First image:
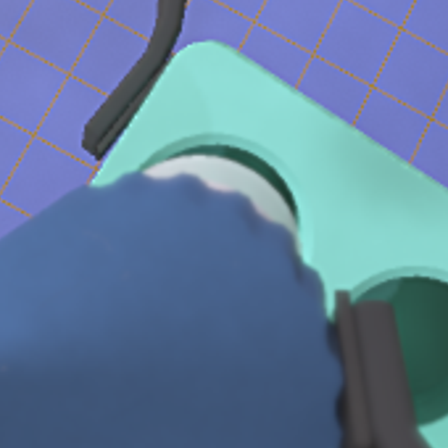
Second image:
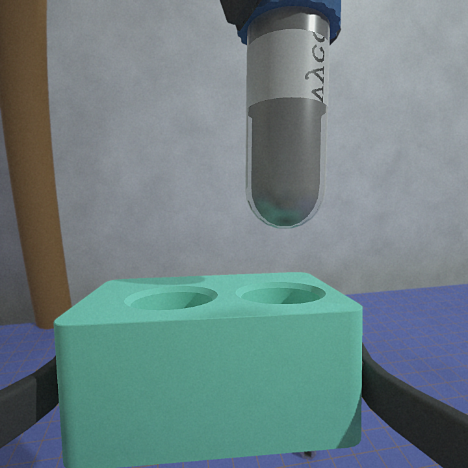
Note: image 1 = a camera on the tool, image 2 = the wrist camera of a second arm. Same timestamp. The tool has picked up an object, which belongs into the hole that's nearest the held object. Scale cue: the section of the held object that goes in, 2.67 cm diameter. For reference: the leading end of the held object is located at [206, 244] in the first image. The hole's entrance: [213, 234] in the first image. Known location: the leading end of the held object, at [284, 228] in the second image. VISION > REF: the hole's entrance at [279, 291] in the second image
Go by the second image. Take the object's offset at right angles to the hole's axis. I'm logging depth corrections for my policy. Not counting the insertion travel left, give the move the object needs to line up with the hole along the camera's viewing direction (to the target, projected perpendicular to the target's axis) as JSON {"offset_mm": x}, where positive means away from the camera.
{"offset_mm": 0.9}

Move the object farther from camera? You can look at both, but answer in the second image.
Yes

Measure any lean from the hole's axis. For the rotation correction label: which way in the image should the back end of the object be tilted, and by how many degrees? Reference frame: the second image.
Left, 2°

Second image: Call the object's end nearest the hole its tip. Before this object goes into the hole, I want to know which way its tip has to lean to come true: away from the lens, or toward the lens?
Away from the lens

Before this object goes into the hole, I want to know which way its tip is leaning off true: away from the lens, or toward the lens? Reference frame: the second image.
Toward the lens
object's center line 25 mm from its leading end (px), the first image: [190, 277]
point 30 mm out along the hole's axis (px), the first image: [207, 268]
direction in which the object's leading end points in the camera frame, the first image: [0.03, 0.07, 1.00]
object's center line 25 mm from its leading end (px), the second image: [285, 153]
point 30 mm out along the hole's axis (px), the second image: [278, 205]
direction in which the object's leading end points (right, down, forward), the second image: [-0.01, 1.00, 0.05]
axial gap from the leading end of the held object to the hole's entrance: 22.2 mm
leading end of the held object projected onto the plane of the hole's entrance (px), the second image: [284, 292]
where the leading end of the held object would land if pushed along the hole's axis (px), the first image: [210, 222]

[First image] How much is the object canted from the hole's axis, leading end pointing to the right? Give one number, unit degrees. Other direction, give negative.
2

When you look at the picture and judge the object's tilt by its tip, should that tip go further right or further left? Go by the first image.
The tip should go further left.
